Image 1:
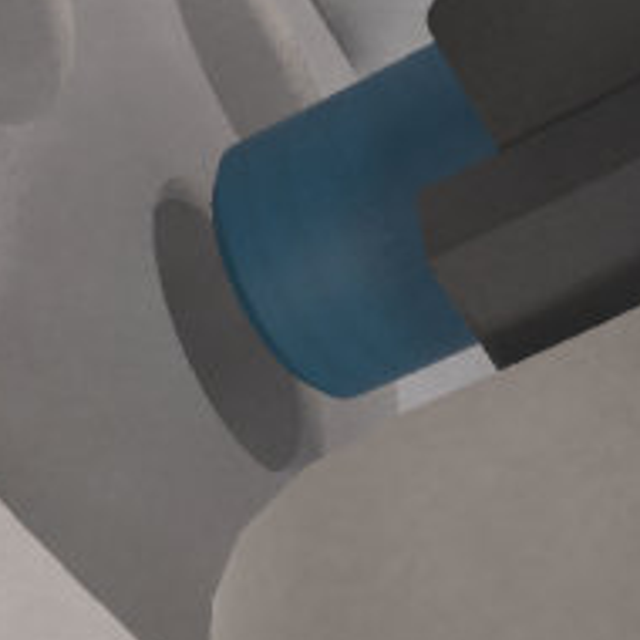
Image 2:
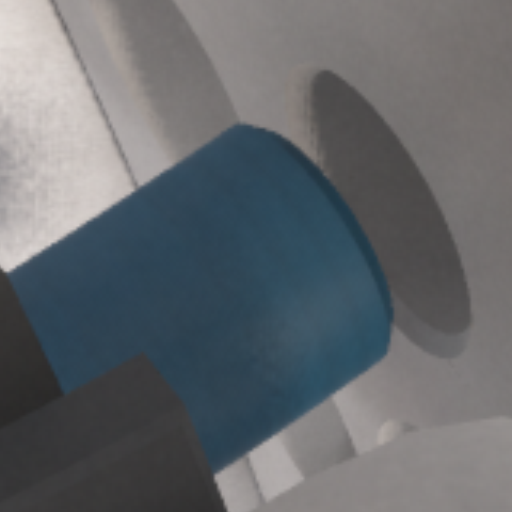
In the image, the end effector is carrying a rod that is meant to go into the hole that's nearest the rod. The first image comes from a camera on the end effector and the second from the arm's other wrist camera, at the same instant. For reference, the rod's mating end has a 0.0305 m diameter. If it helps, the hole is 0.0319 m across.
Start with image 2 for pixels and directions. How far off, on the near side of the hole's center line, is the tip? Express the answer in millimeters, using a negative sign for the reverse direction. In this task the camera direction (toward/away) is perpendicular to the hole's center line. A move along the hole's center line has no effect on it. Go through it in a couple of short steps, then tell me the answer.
Image 2: tip at [320, 233], hole at [373, 213]
Image 1: tip at [280, 277], hole at [243, 327]
Let g be the gap along the axis, d the offset away from image 2's camera, and s the offset downward in image 2
s ≈ -1.2 mm
In image 2 it looks 6.2 mm out along the axis: 0.95 g + 0.33 d = 6.2
In image 1 it looks -3.4 mm across the axis (down is positive): -0.91 d - 0.41 s = -3.4
Solving: g = 5.0 mm, d = 4.3 mm
So: -4.3
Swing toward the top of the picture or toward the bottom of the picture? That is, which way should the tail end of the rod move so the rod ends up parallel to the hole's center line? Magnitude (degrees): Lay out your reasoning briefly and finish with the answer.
Tip at [320, 233]
20 mm back along its center line: [171, 334]
If it were straight, that would be at [165, 324]
The difference has a component of 12.0 px toward the bottom of the picture
At about 9.27 px/mm, that's 12.0 / 9.27 = 1.3 mm
Its tail end leans asin(1.3 / 20) = 4° that way, so its tip points toward the top of the picture
So: up, 4 degrees
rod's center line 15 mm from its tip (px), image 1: [403, 219]
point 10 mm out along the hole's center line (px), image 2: [297, 259]
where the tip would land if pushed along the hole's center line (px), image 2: [357, 210]
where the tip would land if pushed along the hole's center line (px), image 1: [239, 294]
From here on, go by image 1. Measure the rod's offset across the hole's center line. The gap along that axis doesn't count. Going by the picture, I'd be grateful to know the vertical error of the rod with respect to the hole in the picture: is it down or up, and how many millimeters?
Up, 3.4 mm
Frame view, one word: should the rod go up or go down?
down
